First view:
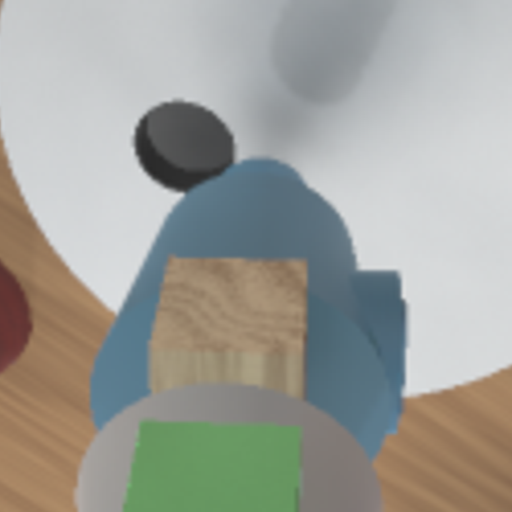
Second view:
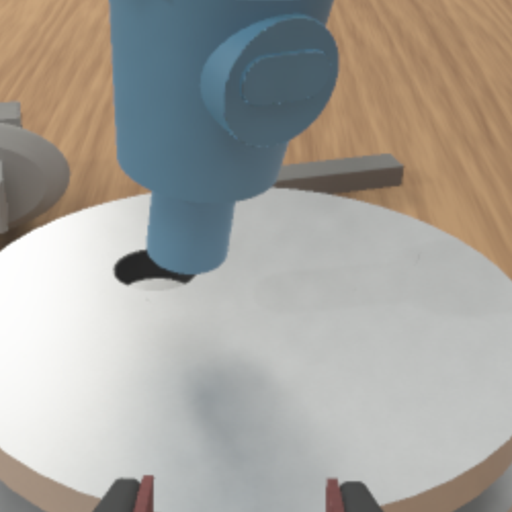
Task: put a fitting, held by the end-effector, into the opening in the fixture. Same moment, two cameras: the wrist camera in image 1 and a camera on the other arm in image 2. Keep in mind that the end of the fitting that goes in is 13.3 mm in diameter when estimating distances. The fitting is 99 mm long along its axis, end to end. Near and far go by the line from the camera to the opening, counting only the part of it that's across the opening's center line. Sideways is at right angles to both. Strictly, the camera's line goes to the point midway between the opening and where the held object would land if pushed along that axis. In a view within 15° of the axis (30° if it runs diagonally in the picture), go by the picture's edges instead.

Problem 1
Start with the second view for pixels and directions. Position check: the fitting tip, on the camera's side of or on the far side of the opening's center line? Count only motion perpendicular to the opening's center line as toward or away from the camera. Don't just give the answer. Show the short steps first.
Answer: The second view: leading end at (186,251), opening at (155,268)
The first view: leading end at (261,199), opening at (184,148)
Let g be the gap along the axis, d the offset away from the second view's camera, and s the offset to the right in the second view
s ≈ 5.2 mm
In the second view it looks 2.6 mm out along the axis: 0.87 g + 0.5 d - 0.01 s = 2.6
In the first view it looks 12.5 mm across the axis (right is positive): -1.0 d + 0.09 s = 12.5
Solving: g = 10.0 mm, d = -12.0 mm
=> camera's side
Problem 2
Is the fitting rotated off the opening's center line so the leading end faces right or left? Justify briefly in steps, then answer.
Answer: Leading end at (186,251)
30 mm back along its center line: (208,83)
If it were straight, that would be at (185,75)
The difference has a component of 22.8 px right
At about 6.77 px/mm, that's 22.8 / 6.77 = 3.4 mm
Its back end leans asin(3.4 / 30) = 7° that way, so its leading end points left
=> left
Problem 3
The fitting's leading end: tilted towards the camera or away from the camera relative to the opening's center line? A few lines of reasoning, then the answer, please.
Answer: If it were straight, the fitting would be seen about 61° from end-on
It's seen about 56° from end-on
Its back end leans 61 - 56 = 5° towards the camera, so its leading end points away from the camera
=> away
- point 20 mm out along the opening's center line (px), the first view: (150,219)
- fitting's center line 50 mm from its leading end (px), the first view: (238,412)
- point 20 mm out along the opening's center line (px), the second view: (153,165)
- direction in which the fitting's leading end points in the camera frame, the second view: [-0.14, 0.84, 0.52]
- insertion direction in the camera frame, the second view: [-0.02, 0.89, 0.46]
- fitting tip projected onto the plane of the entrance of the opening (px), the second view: (186,304)
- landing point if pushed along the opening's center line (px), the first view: (274,164)
